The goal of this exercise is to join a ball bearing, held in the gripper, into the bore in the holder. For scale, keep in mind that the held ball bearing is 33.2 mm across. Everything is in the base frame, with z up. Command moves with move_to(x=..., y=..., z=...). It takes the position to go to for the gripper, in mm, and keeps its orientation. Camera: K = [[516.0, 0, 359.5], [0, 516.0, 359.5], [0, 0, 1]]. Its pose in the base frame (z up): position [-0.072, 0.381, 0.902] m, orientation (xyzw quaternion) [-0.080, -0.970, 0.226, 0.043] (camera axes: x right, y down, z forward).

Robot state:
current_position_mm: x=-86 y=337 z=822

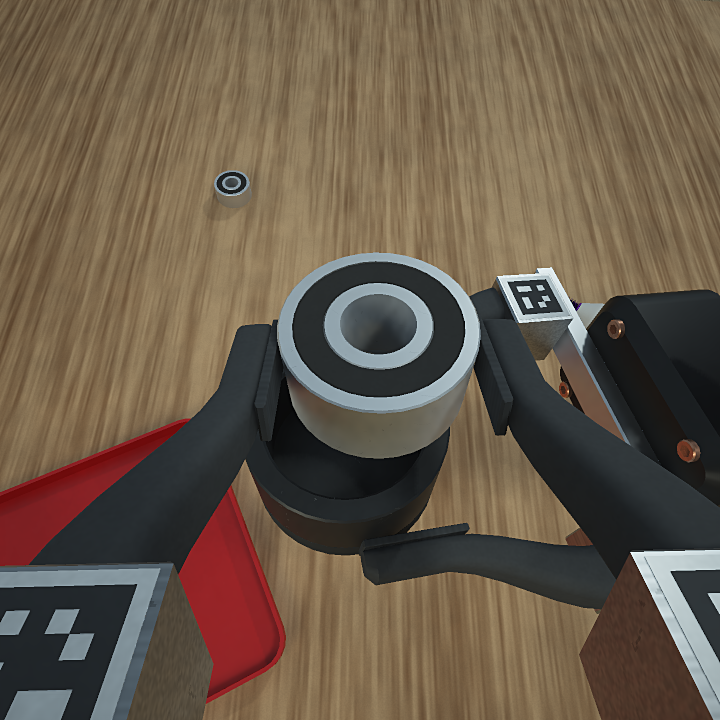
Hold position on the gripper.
move_to(x=-86, y=337, z=822)
